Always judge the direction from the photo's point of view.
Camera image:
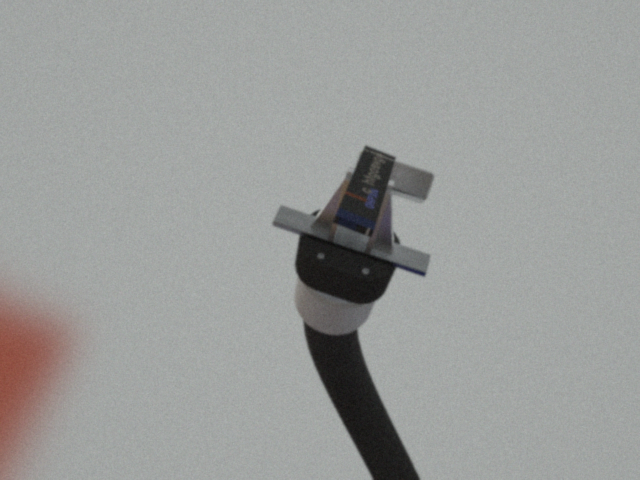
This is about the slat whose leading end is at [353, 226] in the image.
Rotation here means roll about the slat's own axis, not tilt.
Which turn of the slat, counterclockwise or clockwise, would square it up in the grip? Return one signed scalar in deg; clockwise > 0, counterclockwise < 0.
-4
